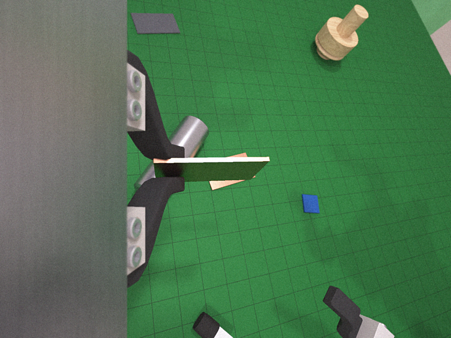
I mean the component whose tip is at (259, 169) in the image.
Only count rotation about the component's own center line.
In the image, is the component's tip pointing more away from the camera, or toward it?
Away

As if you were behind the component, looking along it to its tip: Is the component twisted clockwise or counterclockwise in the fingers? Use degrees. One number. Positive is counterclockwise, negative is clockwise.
19.6
